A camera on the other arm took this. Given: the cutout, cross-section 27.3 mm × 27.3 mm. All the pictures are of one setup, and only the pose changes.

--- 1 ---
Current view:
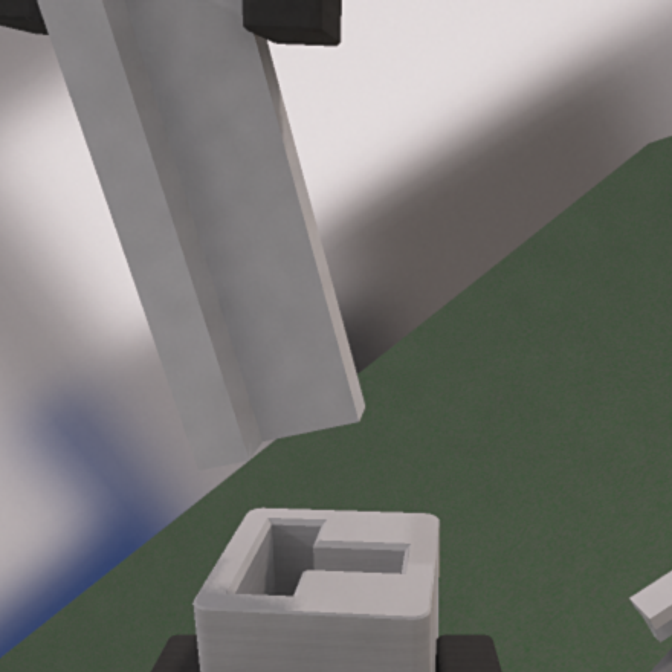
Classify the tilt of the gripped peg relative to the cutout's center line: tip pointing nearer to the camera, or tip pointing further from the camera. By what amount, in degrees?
Nearer, 3°
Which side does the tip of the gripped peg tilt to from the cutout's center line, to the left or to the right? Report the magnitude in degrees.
Right, 13°
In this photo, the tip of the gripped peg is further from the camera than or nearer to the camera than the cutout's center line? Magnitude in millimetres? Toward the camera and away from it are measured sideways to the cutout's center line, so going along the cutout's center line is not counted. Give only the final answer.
Further, 4 mm
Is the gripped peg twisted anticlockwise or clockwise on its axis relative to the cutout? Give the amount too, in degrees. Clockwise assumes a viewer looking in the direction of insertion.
0°
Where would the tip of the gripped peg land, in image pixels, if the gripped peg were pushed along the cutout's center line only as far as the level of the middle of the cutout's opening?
(297, 545)

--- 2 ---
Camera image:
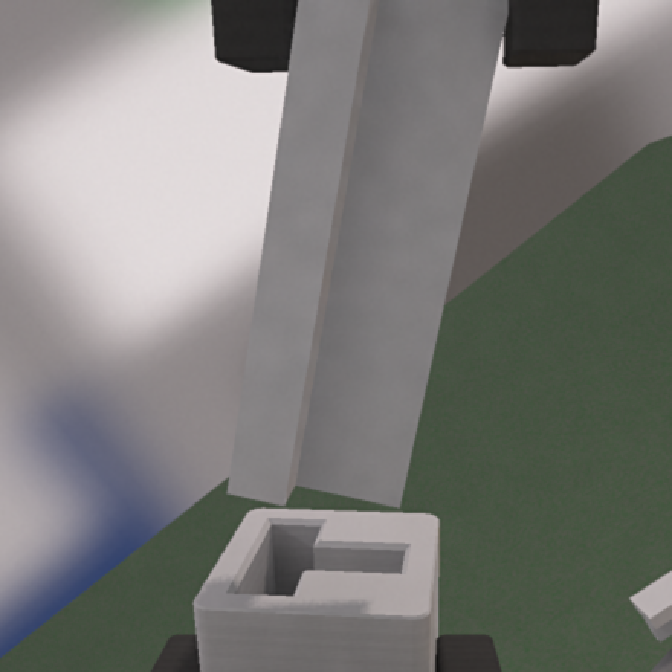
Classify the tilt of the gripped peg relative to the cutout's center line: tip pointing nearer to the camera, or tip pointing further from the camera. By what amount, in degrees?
0°
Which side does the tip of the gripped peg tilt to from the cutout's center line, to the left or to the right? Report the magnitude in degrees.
Left, 12°
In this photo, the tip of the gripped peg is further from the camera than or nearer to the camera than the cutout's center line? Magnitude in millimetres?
Nearer, 6 mm
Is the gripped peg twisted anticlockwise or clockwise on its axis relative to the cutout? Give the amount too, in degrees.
0°
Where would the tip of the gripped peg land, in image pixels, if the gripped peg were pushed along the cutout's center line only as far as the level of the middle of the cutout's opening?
(328, 572)

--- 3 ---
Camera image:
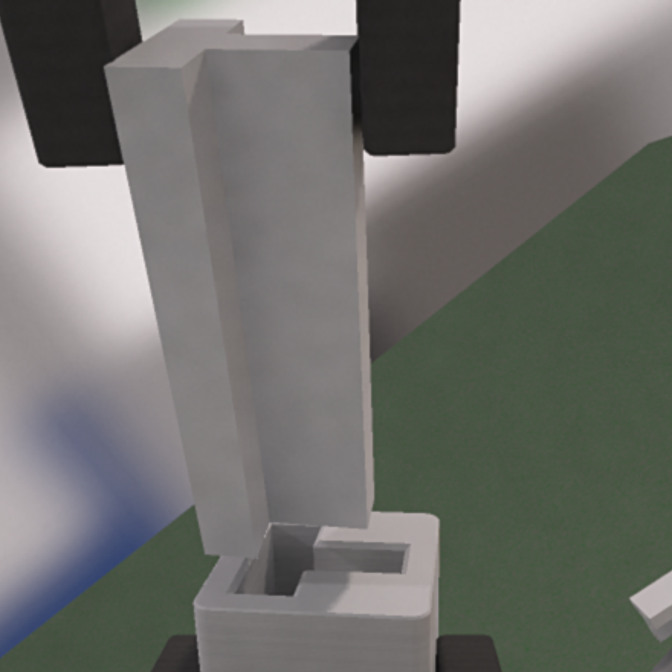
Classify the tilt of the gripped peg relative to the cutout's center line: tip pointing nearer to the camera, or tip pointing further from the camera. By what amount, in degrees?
Further, 17°
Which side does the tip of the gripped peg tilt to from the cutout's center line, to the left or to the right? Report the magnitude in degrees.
Right, 2°
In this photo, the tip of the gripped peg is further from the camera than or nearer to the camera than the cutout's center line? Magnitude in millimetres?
Further, 1 mm
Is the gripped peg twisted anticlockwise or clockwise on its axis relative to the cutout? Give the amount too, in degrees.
Clockwise, 2°
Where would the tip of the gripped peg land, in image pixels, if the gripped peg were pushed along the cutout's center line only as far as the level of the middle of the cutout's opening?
(300, 553)
